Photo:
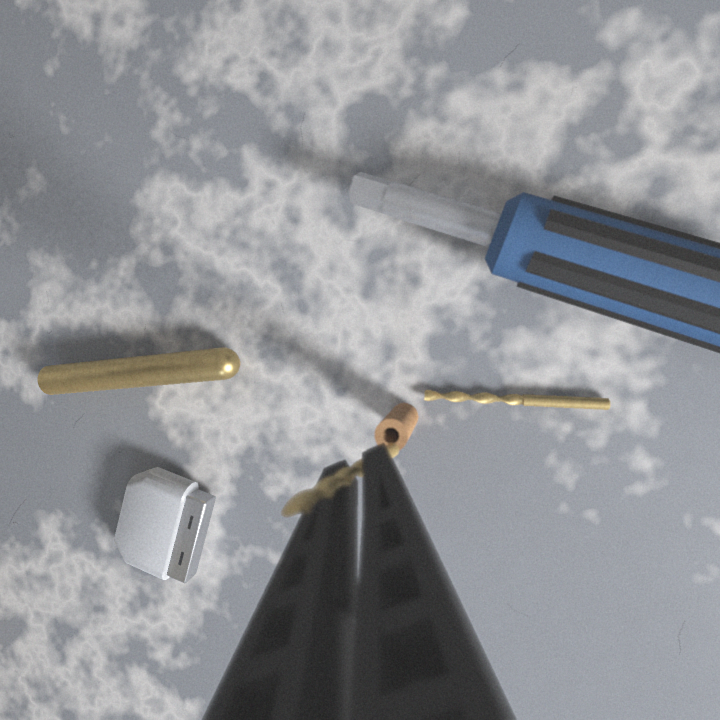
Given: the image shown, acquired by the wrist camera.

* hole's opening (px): (391, 435)
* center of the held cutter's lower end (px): (392, 449)
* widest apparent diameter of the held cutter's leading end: 14 px
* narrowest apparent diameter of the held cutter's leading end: 13 px
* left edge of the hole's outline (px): (382, 435)
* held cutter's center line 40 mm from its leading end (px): (318, 494)
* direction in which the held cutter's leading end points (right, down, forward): [0.34, 0.02, 0.94]
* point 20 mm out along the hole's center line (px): (375, 457)
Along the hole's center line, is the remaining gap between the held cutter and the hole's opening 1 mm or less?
no
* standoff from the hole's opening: 4.1 mm
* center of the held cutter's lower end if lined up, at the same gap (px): (388, 439)
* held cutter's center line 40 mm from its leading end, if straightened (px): (351, 518)
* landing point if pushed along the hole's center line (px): (395, 445)
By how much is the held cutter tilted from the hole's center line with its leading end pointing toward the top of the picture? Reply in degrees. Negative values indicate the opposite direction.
-4
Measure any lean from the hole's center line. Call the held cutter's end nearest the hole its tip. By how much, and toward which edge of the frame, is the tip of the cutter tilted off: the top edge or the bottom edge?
4° toward the bottom edge
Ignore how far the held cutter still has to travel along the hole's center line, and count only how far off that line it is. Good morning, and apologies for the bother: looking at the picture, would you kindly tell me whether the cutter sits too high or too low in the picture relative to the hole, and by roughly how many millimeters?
Too low, by 2.3 mm
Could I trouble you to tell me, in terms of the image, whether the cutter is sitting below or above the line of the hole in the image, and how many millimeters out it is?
Below, 2.3 mm
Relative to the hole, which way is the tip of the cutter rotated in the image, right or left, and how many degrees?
Right, 7 degrees
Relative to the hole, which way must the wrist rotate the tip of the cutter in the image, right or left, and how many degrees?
Left, 7 degrees
